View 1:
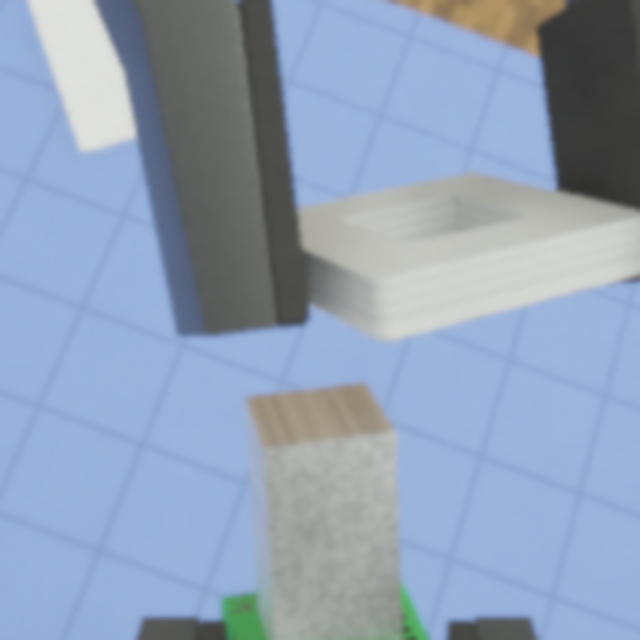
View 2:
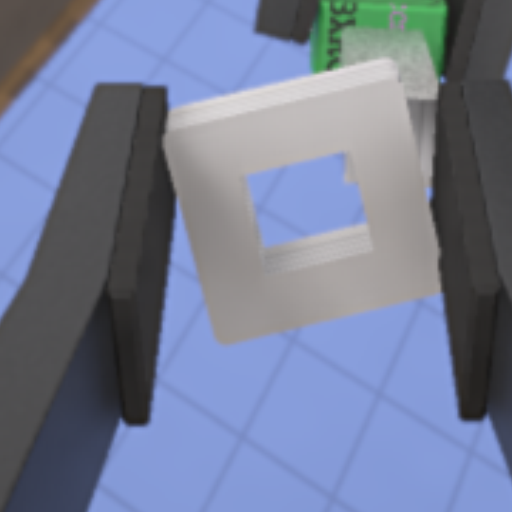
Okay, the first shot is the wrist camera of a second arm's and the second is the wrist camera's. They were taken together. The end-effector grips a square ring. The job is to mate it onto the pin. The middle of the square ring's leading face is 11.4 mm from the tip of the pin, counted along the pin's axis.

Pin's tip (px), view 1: (317, 413)
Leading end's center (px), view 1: (436, 272)
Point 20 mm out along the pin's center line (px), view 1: (306, 181)
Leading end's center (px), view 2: (304, 187)
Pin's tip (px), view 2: (393, 142)
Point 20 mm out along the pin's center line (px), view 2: (412, 242)
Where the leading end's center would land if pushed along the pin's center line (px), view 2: (304, 134)
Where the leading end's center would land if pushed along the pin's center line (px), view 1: (439, 400)
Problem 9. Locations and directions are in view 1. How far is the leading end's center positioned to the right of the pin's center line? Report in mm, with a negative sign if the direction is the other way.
10
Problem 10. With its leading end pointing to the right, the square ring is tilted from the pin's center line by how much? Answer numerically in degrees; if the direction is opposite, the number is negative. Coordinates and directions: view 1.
2.9
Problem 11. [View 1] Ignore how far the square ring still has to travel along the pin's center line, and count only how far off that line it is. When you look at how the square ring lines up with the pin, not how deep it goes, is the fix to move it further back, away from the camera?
No
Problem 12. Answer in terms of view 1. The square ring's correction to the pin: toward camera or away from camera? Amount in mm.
Toward camera, 2 mm.
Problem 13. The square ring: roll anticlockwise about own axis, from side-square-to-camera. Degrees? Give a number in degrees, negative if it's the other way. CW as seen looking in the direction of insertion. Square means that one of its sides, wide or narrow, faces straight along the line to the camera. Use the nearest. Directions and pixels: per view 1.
31.1
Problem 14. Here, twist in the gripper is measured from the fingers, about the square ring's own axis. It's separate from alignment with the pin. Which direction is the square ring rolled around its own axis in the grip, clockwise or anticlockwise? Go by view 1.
Anticlockwise
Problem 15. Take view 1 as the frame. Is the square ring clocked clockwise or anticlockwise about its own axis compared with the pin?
Anticlockwise
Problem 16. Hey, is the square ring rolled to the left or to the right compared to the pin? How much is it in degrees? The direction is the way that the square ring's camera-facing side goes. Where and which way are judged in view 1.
16.1 deg right
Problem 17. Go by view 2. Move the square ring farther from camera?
Yes
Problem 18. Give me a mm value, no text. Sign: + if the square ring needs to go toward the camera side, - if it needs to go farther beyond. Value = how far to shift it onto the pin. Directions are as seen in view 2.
-2
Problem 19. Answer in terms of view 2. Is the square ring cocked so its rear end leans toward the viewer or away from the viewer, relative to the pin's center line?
Away
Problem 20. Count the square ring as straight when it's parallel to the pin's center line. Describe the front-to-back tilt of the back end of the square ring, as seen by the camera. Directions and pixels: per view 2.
Leaning away from the camera
